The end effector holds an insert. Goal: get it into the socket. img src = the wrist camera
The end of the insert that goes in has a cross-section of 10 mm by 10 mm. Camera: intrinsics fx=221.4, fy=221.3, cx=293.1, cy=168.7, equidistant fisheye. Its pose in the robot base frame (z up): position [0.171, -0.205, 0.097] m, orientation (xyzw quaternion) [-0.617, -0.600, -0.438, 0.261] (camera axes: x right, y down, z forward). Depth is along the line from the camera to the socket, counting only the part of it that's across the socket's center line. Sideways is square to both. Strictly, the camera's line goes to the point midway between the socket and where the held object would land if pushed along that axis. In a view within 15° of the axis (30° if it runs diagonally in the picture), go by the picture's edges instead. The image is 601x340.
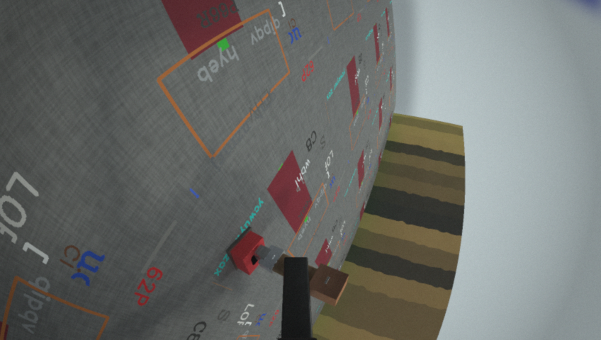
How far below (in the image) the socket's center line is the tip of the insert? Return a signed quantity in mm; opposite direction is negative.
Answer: -4.4
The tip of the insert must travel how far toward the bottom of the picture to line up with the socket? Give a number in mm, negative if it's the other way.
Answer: 4.4
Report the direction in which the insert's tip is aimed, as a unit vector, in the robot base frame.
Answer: [-0.06, -0.02, -1.00]
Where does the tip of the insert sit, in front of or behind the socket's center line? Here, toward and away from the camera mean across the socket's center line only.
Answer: in front
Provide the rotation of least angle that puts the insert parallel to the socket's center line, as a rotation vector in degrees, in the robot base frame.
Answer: [-1, 1, 0]
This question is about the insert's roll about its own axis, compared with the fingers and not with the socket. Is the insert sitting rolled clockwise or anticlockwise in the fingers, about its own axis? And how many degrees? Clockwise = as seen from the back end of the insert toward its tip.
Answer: Hard to tell from this view: somewhere between 0.0° and 35.0° anticlockwise. A closer look or another angle would help.
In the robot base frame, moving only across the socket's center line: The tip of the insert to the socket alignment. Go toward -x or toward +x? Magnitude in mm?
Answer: +x, 5.7 mm
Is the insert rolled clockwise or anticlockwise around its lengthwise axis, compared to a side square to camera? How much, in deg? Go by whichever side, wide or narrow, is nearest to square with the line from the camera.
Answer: Can't tell exactly from this view: probably between 45.0° clockwise and 10.0° clockwise. A closer look or another angle would help.
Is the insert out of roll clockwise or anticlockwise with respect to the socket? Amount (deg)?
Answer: Unclear from this view: somewhere between 5.0° clockwise and 30.0° anticlockwise. I'd look again from closer, or from another side.
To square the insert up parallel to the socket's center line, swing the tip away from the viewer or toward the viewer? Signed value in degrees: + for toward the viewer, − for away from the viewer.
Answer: 1.3
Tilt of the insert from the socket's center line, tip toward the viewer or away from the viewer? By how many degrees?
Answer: away, 1.3°
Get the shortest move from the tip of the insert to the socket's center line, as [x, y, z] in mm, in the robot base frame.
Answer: [5.7, -0.4, -0.4]
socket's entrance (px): [256, 257]
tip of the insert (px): [258, 251]
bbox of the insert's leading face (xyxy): [253, 243, 263, 259]
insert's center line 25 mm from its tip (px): [287, 266]
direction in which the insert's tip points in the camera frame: [-0.85, -0.26, 0.45]
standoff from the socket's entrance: 1.1 mm
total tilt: 1.3°
